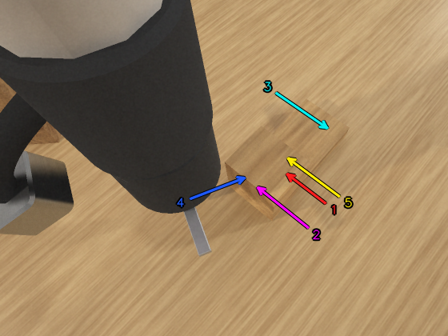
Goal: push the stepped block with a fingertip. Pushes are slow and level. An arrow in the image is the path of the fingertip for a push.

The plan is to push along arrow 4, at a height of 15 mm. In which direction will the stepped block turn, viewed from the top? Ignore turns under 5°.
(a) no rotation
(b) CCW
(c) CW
a
